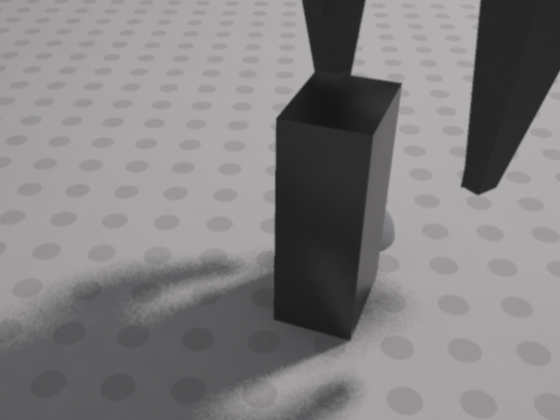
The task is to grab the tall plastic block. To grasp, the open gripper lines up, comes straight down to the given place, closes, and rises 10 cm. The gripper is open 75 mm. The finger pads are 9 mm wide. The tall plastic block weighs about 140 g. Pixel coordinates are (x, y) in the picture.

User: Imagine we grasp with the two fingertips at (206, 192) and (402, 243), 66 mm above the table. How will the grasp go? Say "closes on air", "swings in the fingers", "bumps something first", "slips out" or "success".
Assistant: closes on air
